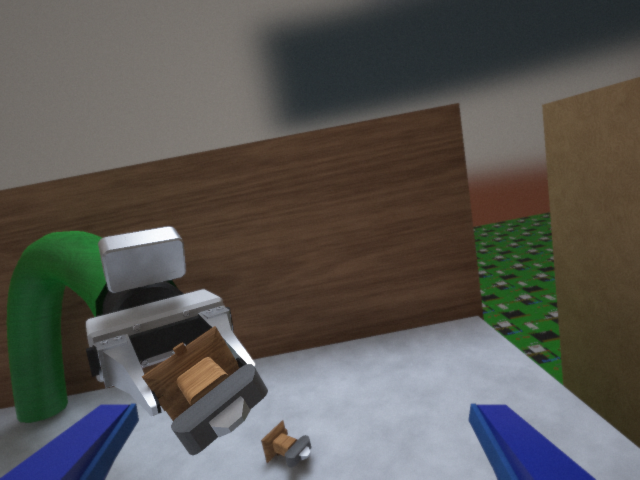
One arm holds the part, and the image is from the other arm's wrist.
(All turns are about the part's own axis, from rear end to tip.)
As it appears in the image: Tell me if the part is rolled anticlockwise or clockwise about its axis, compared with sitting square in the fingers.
anticlockwise
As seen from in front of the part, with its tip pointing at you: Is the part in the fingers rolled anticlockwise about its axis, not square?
yes
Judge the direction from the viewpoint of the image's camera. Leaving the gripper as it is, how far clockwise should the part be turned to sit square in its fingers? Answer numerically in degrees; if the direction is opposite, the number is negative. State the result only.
19
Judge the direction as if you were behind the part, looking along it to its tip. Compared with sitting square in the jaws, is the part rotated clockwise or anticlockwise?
clockwise
